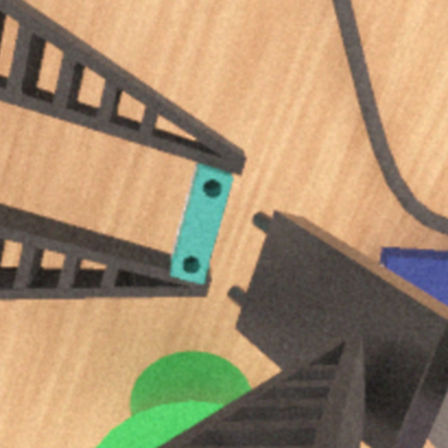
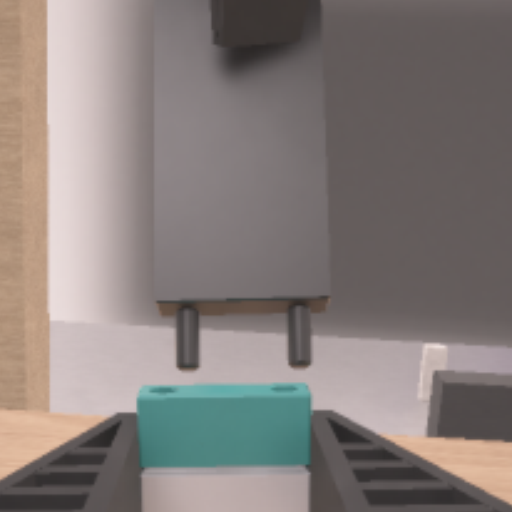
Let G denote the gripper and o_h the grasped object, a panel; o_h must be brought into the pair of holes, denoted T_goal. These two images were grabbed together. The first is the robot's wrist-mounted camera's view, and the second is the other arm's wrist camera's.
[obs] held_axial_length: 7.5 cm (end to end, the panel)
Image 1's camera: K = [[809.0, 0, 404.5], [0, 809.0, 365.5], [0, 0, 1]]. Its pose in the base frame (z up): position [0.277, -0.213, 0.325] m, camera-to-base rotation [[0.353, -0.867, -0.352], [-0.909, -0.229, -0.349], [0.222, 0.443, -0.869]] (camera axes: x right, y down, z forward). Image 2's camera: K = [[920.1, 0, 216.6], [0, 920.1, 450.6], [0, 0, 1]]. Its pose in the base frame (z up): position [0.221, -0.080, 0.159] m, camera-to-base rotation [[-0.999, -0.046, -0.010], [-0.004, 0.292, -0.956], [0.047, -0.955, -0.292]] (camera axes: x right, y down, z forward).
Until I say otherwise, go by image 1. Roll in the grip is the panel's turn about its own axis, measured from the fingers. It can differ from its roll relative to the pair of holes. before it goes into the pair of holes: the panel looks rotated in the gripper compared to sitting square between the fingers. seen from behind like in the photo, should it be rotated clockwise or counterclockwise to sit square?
counterclockwise
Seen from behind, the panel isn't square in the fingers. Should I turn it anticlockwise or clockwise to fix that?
anticlockwise
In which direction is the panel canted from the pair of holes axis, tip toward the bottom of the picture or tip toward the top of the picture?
Up
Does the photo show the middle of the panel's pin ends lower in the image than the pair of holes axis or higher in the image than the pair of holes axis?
Lower
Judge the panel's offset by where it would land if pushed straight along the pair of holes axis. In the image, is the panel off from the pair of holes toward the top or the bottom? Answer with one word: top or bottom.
bottom
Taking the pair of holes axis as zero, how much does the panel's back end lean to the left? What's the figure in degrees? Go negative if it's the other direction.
-23
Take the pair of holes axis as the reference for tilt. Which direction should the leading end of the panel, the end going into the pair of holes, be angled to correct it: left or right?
right
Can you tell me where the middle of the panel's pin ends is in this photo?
(245, 255)
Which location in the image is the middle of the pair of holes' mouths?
(201, 227)
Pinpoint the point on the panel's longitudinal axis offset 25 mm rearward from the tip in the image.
(297, 294)
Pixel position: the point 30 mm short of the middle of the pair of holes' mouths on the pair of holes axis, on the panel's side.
(205, 260)
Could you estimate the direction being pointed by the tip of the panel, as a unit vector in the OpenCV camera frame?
[-0.61, -0.45, 0.65]
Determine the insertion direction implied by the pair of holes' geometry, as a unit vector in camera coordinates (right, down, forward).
[-0.25, -0.39, 0.89]
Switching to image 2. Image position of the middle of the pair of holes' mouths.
(223, 389)
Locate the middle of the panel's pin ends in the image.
(243, 368)
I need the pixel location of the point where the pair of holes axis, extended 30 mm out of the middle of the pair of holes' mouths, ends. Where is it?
(220, 202)
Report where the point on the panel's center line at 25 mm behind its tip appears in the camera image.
(241, 234)
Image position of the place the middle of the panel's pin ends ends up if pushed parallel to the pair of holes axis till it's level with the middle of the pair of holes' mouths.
(243, 373)
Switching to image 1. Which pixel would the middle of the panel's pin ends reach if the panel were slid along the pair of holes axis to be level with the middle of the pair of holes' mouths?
(245, 254)
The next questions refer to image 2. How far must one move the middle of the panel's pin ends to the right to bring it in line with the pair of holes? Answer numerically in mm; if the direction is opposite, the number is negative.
-3.5
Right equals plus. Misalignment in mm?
3.5 mm
